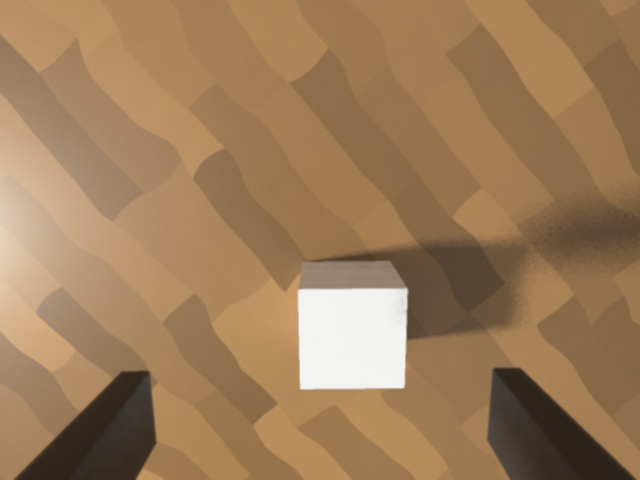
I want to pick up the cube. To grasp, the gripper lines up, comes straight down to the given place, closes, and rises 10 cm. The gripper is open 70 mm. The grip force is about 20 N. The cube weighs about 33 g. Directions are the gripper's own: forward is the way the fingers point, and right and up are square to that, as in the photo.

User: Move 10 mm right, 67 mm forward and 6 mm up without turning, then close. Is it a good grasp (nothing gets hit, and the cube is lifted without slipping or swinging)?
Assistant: Yes
